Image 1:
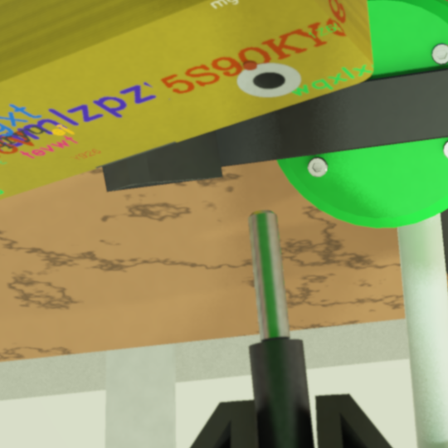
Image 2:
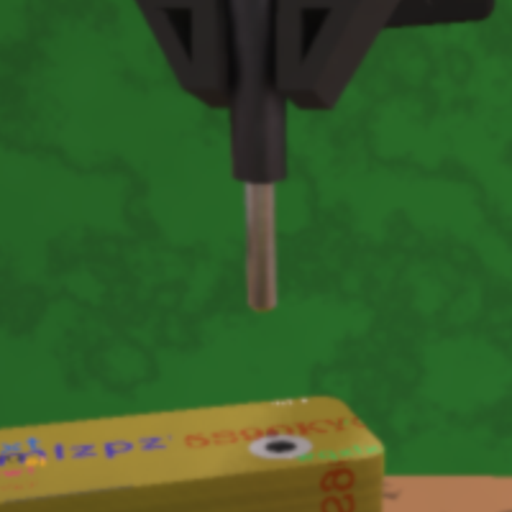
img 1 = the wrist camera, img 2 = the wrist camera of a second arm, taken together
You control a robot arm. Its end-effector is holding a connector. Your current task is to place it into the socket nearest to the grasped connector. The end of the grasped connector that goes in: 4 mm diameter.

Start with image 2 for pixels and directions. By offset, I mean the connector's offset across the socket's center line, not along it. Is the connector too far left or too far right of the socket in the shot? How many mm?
Left, 1.8 mm
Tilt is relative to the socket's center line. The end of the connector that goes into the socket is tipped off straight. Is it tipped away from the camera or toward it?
away
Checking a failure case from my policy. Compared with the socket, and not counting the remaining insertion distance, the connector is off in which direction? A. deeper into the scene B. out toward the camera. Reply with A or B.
A
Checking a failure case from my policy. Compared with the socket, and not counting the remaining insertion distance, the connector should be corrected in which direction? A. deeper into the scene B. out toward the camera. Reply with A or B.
B
